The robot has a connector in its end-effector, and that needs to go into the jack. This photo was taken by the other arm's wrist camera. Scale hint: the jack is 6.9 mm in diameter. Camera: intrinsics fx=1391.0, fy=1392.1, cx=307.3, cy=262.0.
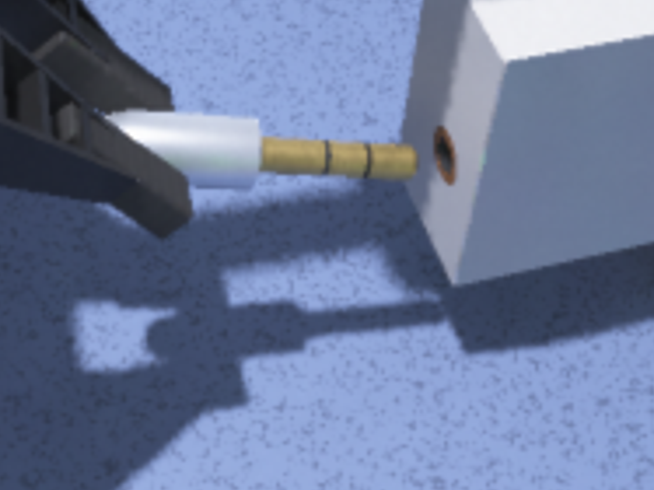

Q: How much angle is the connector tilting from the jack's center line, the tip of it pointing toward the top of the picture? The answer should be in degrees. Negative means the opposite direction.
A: -13
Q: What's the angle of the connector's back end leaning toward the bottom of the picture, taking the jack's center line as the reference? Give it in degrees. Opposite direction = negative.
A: -13
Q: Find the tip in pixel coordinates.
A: (413, 163)
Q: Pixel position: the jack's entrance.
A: (445, 155)
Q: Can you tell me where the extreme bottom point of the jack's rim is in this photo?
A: (448, 174)
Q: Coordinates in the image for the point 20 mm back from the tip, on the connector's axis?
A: (306, 157)
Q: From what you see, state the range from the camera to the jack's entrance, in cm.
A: 25.3 cm
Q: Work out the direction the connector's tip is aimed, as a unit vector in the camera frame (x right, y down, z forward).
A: [0.95, 0.03, 0.30]
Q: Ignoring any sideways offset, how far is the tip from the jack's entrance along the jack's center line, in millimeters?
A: 6.6 mm
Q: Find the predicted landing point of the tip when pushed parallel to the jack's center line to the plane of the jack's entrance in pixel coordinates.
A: (447, 156)
